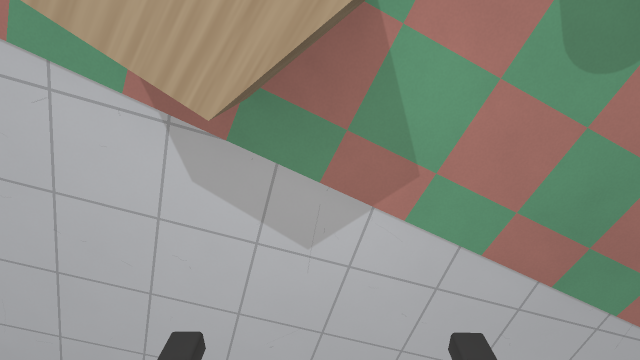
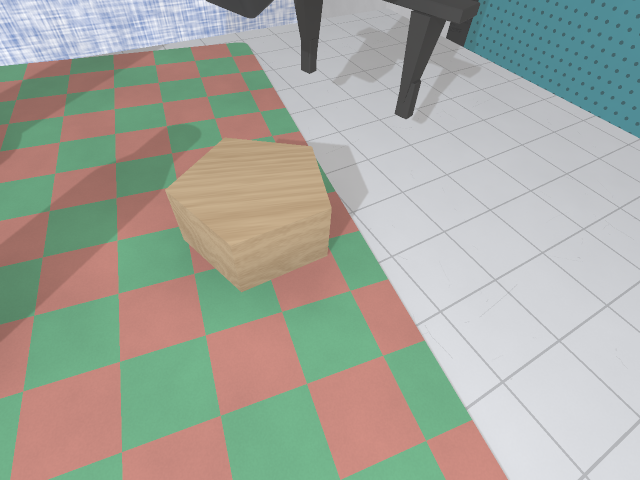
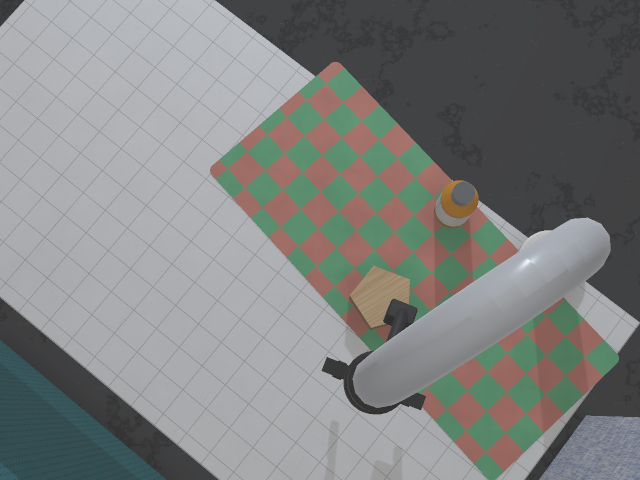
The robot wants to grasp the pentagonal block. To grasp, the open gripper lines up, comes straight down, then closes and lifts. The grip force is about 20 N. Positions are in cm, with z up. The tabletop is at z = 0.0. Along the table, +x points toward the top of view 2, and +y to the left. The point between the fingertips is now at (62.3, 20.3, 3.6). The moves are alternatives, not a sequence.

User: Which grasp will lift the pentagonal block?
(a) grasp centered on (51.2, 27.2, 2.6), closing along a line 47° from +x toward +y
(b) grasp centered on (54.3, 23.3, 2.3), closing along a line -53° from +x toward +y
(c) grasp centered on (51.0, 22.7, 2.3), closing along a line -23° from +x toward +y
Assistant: (a)

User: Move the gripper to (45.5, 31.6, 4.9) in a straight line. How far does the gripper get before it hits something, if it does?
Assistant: All the way

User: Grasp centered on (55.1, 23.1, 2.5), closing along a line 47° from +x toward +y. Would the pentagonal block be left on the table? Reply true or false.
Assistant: true

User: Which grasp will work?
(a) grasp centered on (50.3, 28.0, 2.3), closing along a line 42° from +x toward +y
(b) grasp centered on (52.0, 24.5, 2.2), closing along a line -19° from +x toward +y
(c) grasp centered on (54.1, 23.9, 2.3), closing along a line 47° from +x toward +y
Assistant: (a)

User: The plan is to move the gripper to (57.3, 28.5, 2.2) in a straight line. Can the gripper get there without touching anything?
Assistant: No
